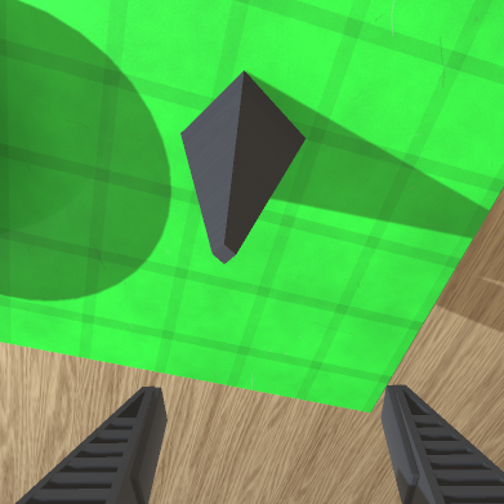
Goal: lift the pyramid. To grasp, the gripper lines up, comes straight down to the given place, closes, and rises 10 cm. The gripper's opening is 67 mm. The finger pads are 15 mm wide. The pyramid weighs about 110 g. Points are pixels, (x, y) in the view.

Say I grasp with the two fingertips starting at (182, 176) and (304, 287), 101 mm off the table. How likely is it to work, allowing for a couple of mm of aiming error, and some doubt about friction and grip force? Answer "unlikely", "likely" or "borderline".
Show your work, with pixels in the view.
Way in: clear.
The fingers overlap it by 24 mm from their tips.
Width at the pads: 14 mm
Once gripped, the pads press on it about 10° from head-on.
Weight: about 110 g
Center of mass: (239, 157), 0 mm horizontally from the middle of where it's gripped
The pads can hold that.
Answer: likely
